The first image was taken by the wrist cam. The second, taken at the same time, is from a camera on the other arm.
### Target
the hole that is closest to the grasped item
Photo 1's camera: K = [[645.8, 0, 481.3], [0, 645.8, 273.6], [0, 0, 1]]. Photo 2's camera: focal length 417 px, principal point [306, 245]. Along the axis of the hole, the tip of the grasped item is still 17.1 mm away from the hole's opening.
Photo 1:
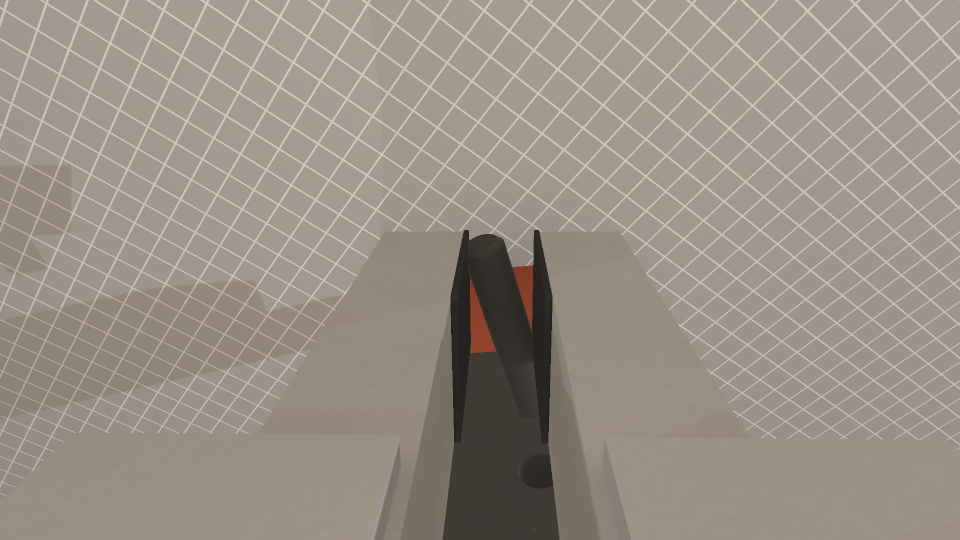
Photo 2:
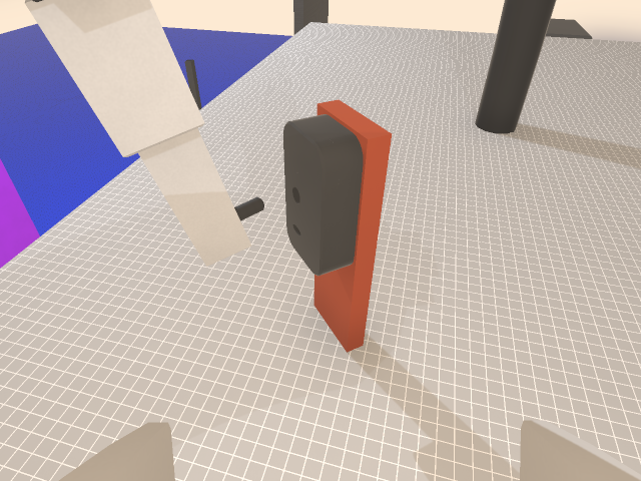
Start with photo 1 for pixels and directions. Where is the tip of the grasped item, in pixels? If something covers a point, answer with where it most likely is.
[535, 408]

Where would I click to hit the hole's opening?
[539, 470]

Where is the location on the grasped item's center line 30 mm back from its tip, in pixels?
[487, 260]

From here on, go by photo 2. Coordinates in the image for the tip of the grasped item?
[261, 202]

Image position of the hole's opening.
[296, 195]

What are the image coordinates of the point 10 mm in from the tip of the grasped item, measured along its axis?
[242, 211]

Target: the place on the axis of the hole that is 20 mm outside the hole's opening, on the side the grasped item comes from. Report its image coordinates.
[255, 206]

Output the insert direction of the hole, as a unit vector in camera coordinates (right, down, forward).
[0.89, -0.28, 0.35]

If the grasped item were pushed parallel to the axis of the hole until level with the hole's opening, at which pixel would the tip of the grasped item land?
[296, 193]

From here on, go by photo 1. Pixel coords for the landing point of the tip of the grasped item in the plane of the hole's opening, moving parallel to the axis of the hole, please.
[540, 474]

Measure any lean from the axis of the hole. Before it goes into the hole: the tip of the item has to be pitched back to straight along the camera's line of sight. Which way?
Away from the lens

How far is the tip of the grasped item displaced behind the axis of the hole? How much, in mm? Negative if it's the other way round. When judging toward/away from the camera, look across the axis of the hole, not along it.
-0.9

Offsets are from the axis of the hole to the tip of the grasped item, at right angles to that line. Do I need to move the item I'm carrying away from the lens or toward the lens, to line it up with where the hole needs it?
I need to move it away from the lens.

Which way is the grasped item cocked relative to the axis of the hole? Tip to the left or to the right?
right

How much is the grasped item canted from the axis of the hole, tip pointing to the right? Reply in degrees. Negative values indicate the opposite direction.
+11
